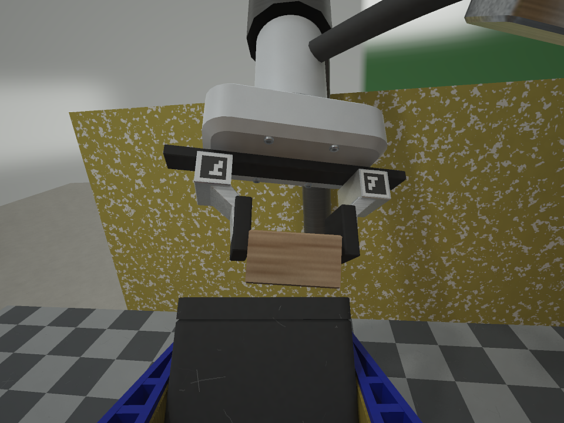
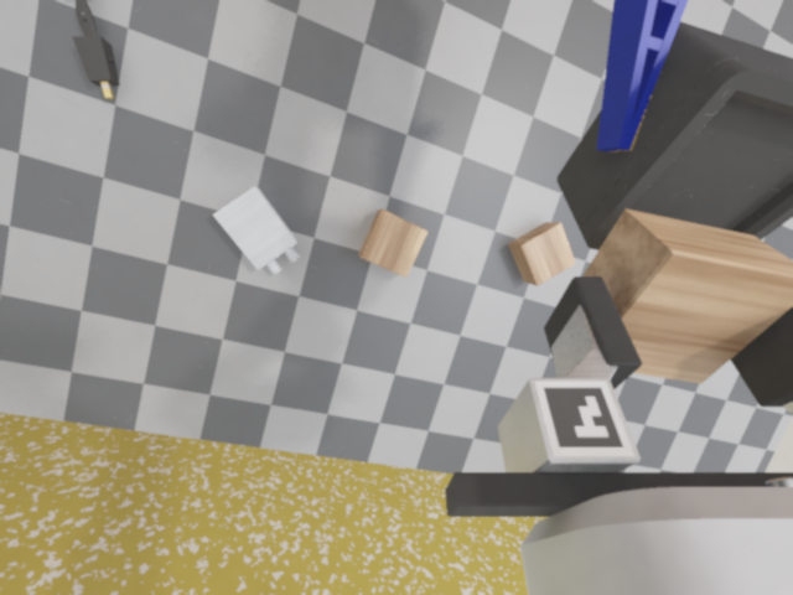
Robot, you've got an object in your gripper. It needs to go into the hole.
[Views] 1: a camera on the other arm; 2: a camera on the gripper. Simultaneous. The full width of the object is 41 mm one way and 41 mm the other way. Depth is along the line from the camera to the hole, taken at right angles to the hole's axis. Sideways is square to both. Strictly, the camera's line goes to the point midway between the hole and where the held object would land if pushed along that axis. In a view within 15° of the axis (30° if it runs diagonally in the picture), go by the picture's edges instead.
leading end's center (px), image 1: (290, 281)
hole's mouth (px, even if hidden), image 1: (268, 302)
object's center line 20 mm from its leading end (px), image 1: (293, 241)
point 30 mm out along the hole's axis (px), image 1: (269, 230)
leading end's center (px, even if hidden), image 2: (644, 278)
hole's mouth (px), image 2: (725, 194)
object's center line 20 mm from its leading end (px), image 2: (682, 320)
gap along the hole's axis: 1.14 cm
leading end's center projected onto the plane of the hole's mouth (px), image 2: (630, 253)
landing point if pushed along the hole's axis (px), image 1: (291, 305)
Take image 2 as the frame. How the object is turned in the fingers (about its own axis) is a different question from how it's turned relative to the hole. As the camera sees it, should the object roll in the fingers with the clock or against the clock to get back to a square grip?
against the clock
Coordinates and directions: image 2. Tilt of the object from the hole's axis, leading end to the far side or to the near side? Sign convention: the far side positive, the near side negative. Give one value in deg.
9
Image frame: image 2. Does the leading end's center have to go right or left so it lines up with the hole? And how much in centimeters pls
right, 2.78 cm
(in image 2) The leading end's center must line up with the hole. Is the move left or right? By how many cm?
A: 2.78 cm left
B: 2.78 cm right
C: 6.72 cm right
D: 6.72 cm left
B
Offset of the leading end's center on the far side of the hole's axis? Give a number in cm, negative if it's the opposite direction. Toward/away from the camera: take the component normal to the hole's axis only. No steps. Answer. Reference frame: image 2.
0.38
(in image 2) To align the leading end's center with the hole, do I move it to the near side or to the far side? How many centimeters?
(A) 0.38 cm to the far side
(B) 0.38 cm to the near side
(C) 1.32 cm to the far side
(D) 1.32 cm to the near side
B
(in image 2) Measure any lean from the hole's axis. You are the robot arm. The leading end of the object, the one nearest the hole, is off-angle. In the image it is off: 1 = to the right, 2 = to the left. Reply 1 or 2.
2
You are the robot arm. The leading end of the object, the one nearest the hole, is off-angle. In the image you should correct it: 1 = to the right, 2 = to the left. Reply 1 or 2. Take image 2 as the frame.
1
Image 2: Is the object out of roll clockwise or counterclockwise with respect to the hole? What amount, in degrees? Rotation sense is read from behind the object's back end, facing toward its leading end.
counterclockwise, 2 degrees
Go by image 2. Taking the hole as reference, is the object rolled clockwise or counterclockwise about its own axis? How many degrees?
counterclockwise, 2 degrees
